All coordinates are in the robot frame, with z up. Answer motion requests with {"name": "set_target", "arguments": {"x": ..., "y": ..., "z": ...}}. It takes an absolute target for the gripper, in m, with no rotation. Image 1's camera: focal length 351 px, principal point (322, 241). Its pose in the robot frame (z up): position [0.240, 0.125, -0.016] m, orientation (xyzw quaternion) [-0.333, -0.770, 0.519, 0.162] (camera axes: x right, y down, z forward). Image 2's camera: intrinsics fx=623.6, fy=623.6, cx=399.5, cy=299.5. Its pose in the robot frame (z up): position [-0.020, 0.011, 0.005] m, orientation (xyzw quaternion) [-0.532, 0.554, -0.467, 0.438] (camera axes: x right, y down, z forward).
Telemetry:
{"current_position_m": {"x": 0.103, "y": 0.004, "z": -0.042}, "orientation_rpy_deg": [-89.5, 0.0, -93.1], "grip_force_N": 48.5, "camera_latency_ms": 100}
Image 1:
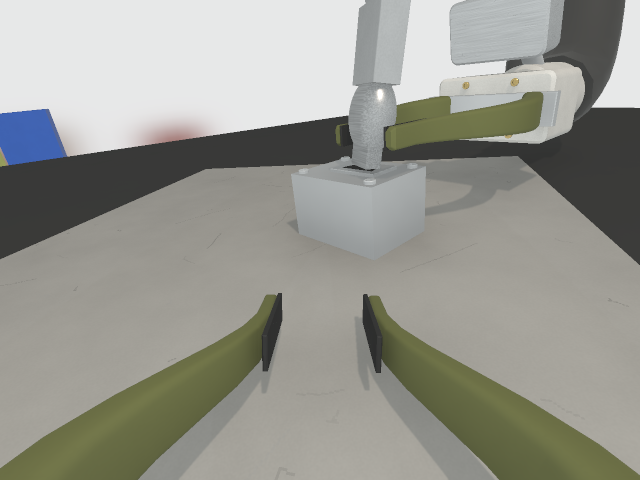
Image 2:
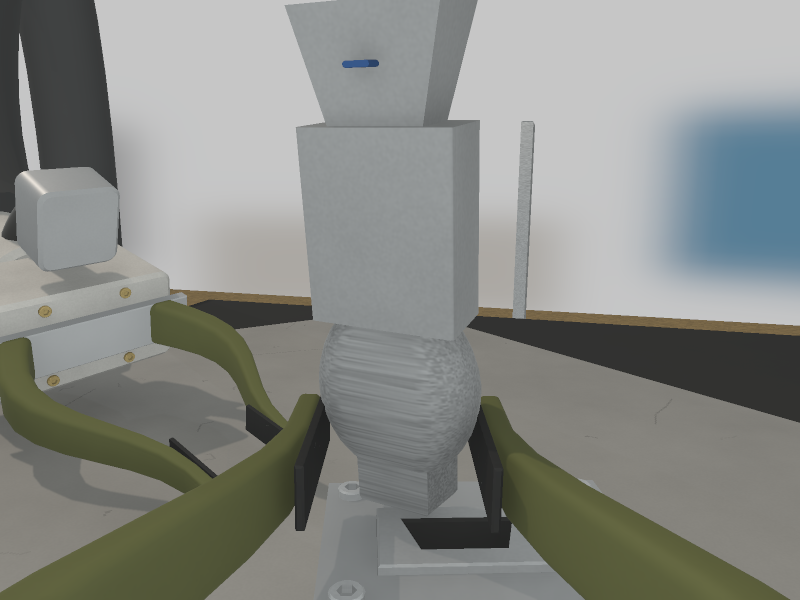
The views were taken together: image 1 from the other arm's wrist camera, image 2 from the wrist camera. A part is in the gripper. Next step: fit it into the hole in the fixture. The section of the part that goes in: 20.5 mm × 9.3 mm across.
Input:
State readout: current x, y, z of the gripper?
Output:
{"x": 0.103, "y": 0.004, "z": -0.042}
